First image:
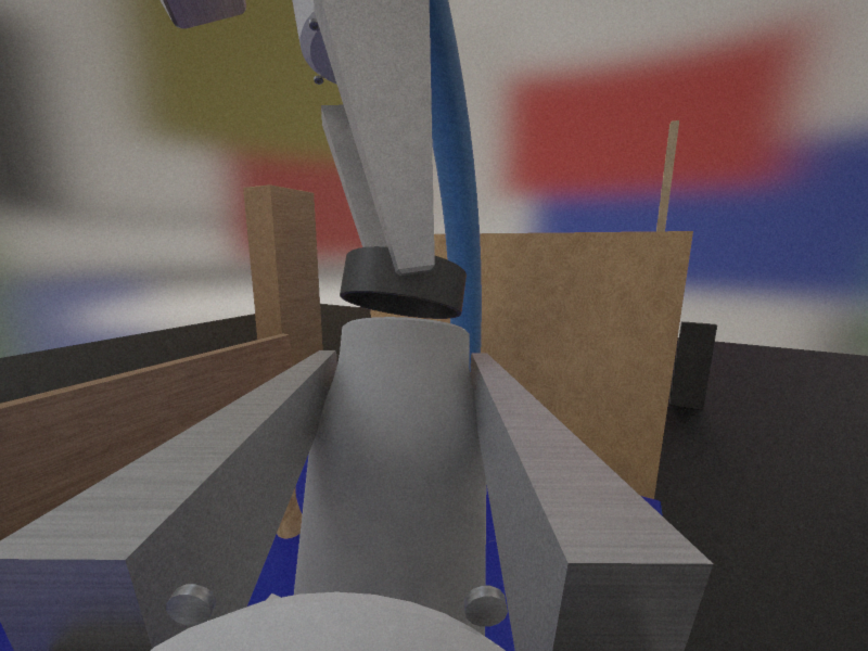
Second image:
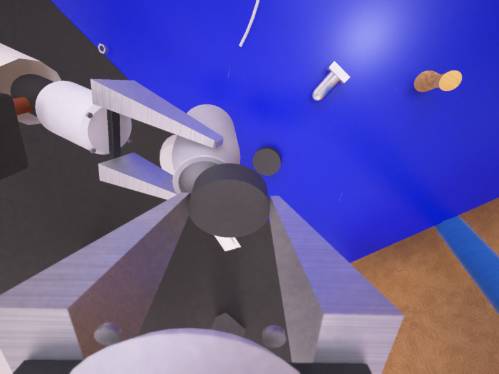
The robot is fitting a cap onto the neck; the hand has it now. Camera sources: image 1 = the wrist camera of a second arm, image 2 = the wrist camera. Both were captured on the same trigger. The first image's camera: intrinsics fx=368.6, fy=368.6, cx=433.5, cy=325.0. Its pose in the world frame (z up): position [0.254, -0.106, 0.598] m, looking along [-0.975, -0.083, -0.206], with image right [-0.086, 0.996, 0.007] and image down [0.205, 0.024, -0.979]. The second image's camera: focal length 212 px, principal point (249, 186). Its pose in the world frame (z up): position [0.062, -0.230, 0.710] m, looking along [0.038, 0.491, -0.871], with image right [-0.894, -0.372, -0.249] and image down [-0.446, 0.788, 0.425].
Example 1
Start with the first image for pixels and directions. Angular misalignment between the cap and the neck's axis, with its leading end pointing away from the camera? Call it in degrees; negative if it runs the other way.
5

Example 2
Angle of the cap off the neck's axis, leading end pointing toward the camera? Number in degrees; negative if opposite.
-5

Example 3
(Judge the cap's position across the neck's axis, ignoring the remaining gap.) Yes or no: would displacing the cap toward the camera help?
Yes

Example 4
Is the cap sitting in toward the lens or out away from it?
out

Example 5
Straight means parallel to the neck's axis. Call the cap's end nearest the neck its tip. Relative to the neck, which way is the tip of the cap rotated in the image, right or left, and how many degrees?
Left, 5 degrees

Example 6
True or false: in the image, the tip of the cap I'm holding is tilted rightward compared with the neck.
False
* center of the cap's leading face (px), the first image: (401, 306)
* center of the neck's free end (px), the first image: (406, 331)
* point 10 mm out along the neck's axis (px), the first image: (407, 308)
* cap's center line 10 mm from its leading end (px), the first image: (404, 286)
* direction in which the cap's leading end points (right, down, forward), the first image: [-0.14, 0.98, -0.13]
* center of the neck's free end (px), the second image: (205, 184)
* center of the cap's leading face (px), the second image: (230, 194)
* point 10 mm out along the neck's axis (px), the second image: (205, 191)
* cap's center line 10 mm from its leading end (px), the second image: (230, 203)
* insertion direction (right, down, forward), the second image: [-0.14, -0.57, 0.81]
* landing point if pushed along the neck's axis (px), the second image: (229, 183)
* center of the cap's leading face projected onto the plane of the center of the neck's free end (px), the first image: (399, 338)

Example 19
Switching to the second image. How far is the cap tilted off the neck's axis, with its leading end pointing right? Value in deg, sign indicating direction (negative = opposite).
6

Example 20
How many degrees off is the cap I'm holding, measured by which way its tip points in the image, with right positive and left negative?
6°
